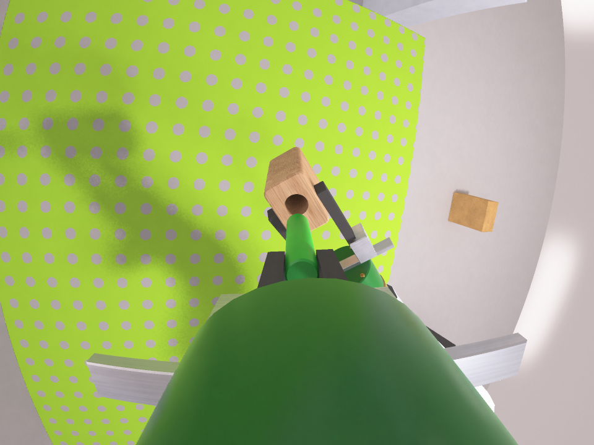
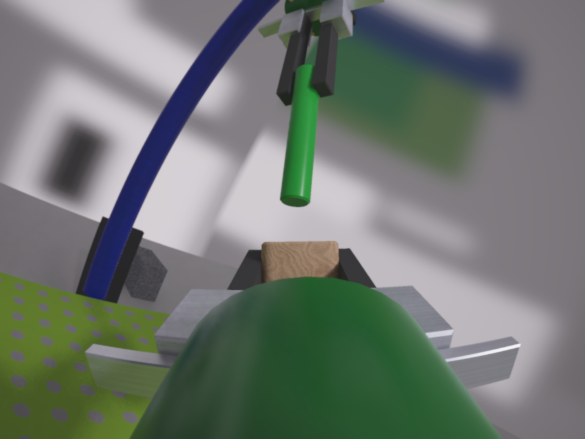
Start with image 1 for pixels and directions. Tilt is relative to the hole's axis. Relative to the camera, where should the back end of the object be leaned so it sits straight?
Away from the camera
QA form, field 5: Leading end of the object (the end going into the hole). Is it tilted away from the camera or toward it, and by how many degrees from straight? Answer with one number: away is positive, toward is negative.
13°
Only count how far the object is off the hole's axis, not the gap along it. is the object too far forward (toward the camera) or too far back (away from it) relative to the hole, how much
too far back, 6.5 mm
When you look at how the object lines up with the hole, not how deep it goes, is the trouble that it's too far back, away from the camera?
Yes
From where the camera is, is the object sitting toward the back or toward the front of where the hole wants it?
back
